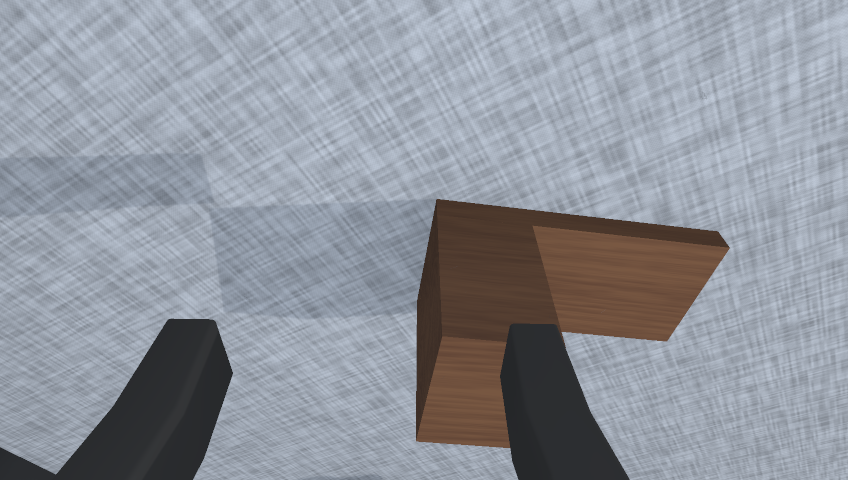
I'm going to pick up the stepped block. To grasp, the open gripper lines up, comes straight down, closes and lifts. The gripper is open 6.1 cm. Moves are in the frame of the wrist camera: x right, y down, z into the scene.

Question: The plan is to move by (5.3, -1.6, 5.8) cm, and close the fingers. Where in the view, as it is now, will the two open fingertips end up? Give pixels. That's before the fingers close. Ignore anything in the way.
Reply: (455, 262) and (639, 265)

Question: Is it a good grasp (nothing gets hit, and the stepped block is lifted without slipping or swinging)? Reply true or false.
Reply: false

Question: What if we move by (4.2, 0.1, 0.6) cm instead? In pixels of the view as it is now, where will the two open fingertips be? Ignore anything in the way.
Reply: (418, 347) and (680, 350)

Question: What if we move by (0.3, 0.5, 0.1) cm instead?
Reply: (239, 372) and (516, 375)

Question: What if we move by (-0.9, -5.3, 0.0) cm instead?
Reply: (183, 103) and (463, 109)

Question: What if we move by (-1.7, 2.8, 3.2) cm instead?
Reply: (207, 424) and (425, 426)

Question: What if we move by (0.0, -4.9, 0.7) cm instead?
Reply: (236, 131) and (499, 137)

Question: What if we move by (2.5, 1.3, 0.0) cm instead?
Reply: (338, 407) and (617, 410)
